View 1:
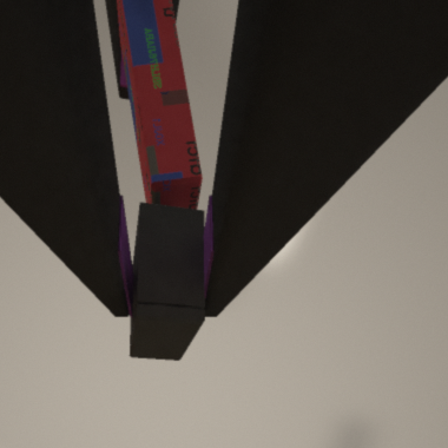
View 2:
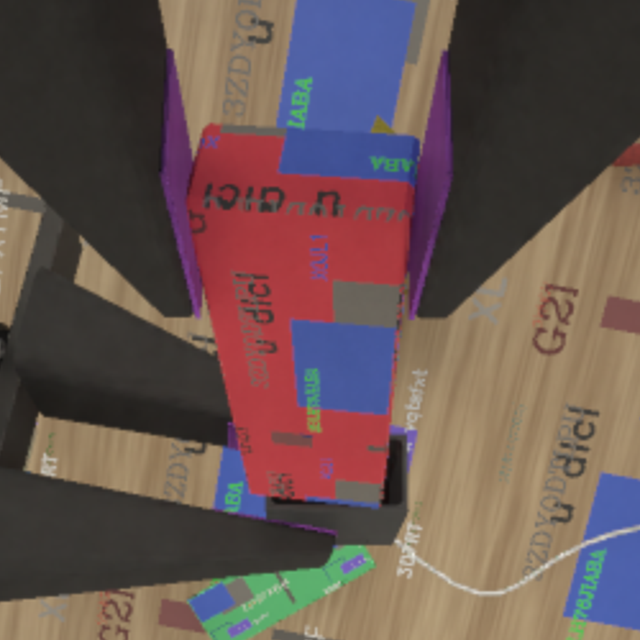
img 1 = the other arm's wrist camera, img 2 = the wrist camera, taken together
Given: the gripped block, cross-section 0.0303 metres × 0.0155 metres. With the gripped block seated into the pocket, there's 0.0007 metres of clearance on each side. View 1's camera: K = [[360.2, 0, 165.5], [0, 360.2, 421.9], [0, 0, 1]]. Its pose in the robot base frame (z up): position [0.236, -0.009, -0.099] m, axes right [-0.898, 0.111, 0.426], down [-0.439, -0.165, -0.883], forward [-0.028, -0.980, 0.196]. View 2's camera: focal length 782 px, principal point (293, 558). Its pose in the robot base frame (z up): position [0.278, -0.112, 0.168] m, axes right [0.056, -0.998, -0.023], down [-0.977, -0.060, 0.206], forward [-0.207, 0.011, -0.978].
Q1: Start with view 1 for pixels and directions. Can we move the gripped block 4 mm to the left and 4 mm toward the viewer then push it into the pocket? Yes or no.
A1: No. That move goes the wrong way. Tilt the gripped block's rear end 10 deg to the right and 4 deg away from the viewer, pivoting on its tip. Turn it 8 deg anticlockwise, as seen from its rear end. Move the gripped block 4 mm to the left and 4 mm away from the viewer. Then guide it straight in.

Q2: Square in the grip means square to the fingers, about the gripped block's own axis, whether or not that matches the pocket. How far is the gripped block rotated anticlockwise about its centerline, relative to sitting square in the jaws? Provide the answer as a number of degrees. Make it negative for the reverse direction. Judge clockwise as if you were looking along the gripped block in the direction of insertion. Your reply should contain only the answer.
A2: -8
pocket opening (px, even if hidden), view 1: (163, 242)
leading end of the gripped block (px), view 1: (174, 215)
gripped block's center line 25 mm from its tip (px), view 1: (163, 146)
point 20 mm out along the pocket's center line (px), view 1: (164, 190)
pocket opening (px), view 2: (337, 471)
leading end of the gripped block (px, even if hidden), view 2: (318, 473)
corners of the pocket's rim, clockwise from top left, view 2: (271, 437), (402, 438), (403, 505), (270, 504)
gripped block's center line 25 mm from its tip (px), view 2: (315, 412)
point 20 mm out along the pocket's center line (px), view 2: (341, 440)
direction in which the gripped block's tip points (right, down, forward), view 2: [0.06, 0.39, 0.92]
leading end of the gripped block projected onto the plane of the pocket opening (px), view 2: (318, 482)
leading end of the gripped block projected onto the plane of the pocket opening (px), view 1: (174, 234)

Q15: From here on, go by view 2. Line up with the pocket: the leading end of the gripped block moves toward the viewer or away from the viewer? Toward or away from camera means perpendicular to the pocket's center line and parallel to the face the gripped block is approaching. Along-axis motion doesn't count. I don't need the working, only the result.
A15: away

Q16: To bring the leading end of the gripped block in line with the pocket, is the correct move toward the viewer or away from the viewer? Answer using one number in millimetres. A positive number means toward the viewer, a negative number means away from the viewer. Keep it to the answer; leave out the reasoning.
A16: -3

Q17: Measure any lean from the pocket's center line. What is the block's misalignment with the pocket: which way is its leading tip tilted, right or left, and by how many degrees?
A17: Right, 4 degrees

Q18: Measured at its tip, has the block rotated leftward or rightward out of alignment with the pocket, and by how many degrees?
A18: Rightward, 4°
